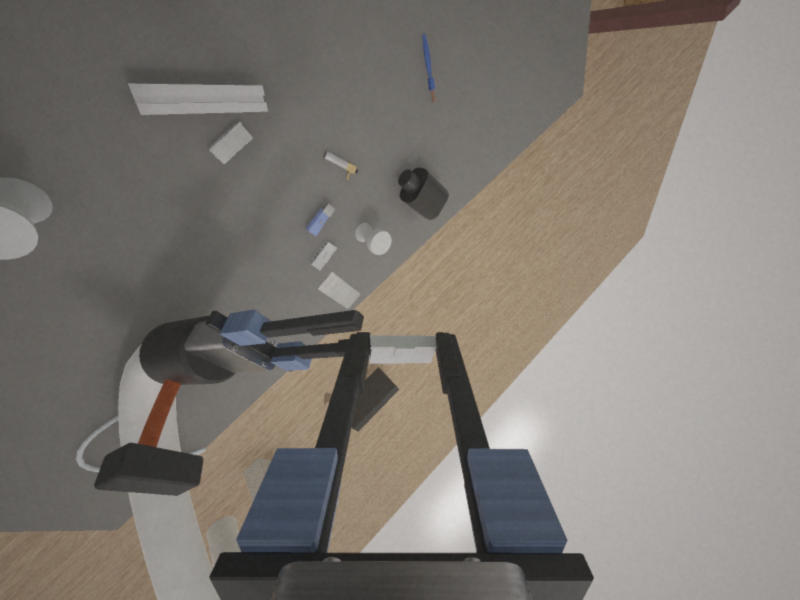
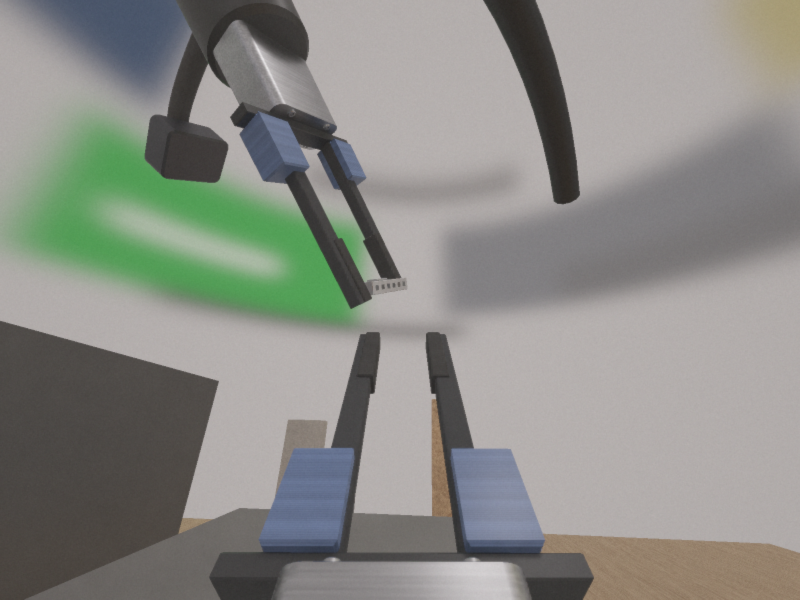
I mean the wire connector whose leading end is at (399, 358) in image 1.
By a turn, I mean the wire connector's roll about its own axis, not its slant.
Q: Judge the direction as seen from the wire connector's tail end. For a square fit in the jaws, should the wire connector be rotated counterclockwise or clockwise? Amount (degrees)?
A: 8° clockwise
